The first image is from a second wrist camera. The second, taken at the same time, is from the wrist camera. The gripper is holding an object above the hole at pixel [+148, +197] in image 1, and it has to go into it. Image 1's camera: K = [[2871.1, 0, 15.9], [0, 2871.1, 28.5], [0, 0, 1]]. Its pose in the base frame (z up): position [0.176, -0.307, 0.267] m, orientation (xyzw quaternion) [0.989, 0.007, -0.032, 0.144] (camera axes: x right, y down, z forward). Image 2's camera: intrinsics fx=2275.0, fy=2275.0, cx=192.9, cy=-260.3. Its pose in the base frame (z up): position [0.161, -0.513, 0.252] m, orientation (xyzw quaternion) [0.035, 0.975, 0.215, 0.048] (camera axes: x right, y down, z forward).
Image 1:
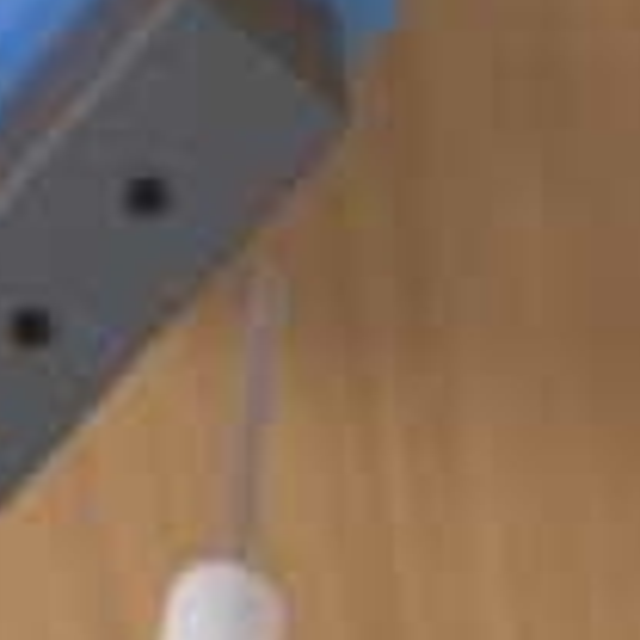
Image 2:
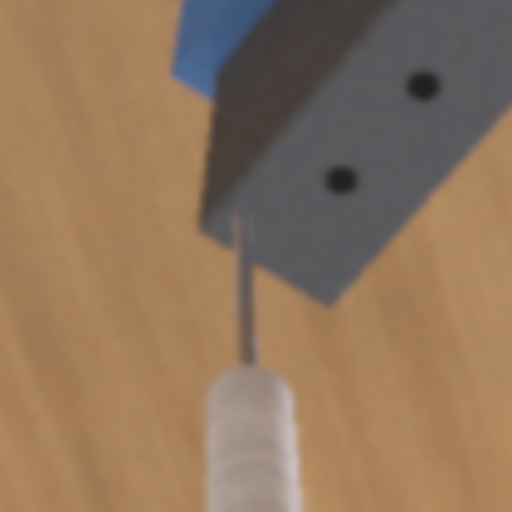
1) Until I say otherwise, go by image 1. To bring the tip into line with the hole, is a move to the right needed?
No
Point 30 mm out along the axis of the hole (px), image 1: (137, 356)
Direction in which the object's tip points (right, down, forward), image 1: [0.16, -0.49, 0.86]
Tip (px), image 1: (275, 252)
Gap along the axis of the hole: 6.6 mm
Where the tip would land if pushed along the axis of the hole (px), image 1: (273, 220)
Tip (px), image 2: (241, 210)
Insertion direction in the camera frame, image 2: [0.08, -0.42, 0.90]
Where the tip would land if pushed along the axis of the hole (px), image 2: (245, 170)

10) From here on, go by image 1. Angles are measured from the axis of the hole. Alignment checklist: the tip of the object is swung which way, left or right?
right

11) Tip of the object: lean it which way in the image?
Left

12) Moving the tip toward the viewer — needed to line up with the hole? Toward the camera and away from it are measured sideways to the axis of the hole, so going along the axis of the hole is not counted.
Yes
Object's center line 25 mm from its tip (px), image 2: (246, 328)
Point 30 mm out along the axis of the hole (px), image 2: (334, 387)

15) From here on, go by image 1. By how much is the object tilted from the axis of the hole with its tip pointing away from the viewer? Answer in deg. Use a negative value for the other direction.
-13.1
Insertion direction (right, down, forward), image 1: [0.07, -0.28, 0.96]
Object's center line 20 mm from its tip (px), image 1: (251, 421)
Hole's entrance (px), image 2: (341, 180)

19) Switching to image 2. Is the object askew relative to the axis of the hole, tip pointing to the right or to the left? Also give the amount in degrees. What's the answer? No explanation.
Left, 3.6 degrees
